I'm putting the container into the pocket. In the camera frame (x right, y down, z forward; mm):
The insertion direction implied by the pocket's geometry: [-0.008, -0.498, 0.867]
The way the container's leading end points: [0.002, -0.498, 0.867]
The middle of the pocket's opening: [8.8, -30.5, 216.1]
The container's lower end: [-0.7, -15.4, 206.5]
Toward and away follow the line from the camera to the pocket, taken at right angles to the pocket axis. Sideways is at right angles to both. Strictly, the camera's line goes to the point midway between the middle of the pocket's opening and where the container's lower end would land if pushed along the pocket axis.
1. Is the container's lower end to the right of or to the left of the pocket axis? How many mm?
left, 10.1 mm

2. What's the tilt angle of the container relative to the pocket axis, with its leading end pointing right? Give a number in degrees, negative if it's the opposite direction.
1

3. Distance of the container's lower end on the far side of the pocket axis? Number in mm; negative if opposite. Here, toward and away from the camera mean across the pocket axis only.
7.6
